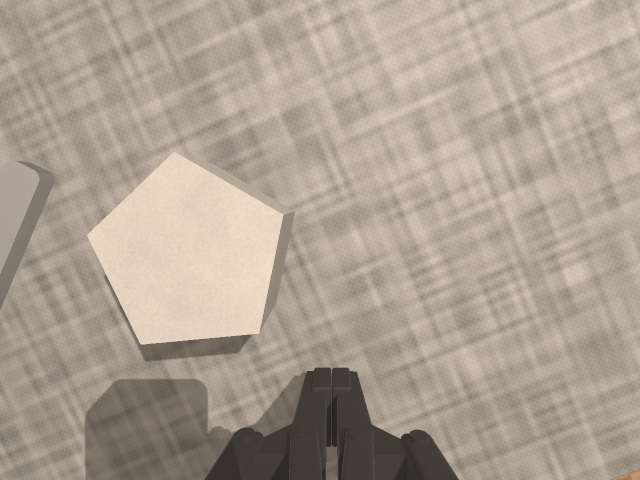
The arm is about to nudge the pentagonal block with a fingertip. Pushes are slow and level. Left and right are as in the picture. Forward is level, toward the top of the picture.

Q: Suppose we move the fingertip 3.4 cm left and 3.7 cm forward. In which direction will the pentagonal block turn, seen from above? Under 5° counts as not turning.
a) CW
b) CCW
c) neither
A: c
